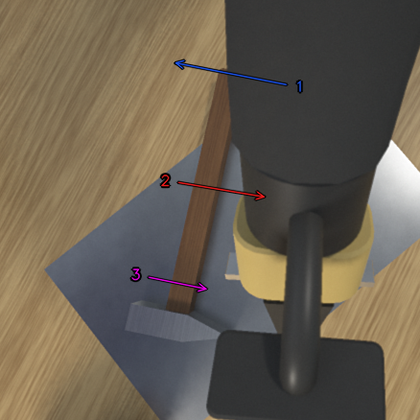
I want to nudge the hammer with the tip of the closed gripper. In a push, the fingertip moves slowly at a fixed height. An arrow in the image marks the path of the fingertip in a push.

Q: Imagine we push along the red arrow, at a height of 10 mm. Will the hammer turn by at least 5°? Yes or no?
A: Yes

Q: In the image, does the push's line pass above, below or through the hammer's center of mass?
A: Above it

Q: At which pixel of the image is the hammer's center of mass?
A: (177, 303)

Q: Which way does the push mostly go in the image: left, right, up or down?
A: right

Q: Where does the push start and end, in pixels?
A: From (178, 182) to (263, 196)
